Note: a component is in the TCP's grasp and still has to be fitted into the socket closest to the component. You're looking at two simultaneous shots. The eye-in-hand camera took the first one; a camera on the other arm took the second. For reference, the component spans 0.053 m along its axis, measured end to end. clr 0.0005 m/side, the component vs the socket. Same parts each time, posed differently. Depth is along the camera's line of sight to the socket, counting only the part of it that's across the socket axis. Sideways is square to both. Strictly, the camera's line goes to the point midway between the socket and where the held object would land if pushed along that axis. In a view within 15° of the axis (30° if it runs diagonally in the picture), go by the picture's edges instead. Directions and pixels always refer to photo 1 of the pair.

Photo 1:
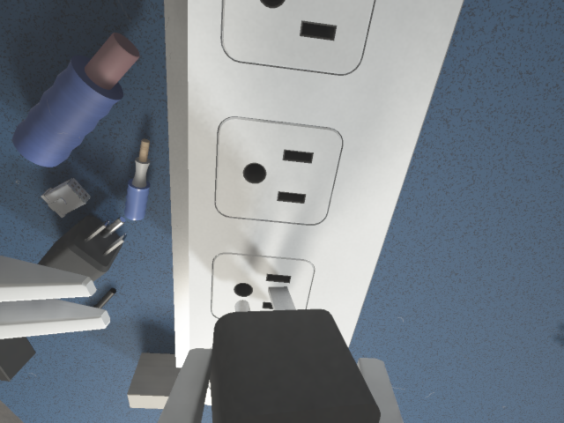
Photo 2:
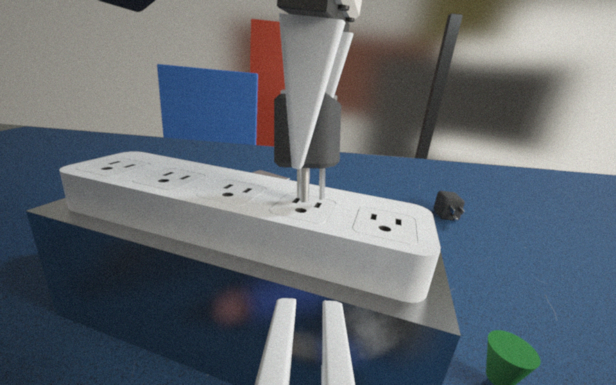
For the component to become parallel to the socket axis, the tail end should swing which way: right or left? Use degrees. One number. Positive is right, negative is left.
-11

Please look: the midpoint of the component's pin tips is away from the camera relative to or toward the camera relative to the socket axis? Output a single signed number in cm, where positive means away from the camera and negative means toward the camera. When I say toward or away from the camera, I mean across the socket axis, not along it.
0.17

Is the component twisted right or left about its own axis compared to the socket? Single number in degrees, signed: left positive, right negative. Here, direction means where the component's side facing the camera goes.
-2

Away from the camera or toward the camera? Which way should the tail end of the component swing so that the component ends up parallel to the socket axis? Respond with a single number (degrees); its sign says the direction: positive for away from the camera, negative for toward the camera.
7

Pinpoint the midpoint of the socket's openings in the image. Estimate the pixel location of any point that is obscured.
(260, 291)

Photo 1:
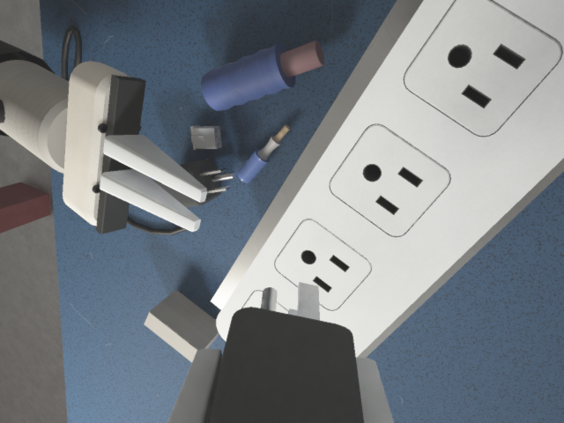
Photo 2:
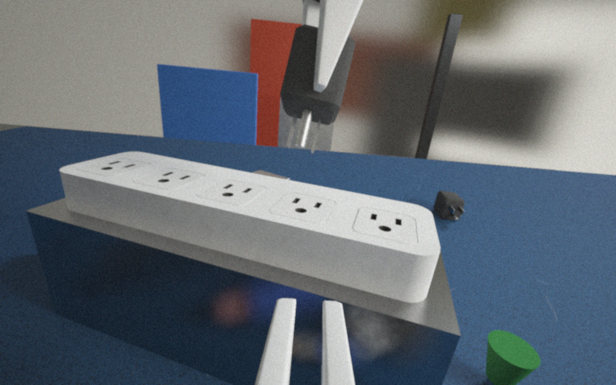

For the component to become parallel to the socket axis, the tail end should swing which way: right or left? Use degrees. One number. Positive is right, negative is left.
-23

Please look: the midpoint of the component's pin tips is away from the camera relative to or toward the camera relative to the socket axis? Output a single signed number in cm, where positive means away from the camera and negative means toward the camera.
-0.41

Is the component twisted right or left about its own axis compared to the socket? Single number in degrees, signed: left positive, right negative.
14

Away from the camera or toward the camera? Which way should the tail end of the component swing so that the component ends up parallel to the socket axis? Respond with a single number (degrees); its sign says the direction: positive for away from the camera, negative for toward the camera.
-3

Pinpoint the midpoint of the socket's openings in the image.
(320, 266)
